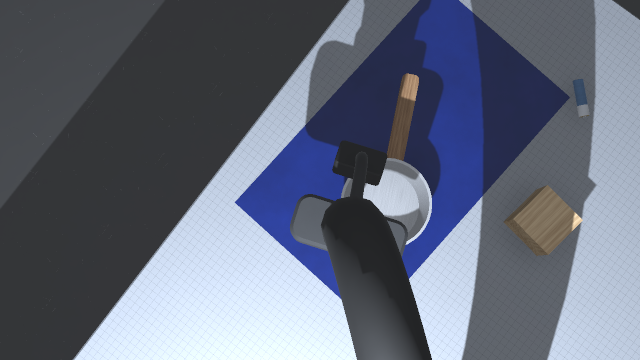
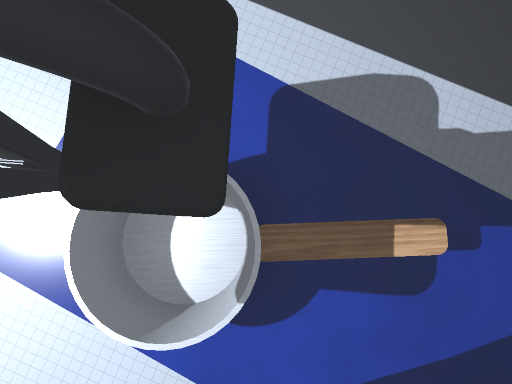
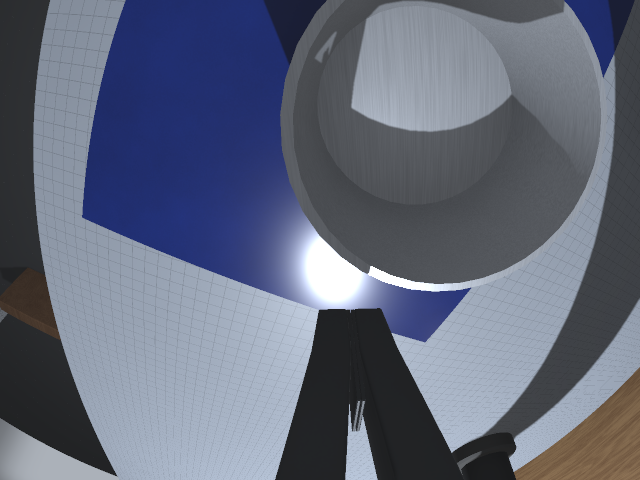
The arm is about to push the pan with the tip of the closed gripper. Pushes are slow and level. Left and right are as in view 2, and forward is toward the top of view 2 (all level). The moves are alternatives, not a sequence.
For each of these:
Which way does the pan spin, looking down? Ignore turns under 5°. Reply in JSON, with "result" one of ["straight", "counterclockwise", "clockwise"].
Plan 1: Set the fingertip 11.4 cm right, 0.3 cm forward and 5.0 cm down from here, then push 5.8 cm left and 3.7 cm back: {"result": "counterclockwise"}
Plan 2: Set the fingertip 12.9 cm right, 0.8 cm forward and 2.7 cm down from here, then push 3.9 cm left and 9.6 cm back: {"result": "clockwise"}
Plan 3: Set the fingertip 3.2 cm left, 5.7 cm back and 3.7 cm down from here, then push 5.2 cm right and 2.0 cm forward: {"result": "clockwise"}
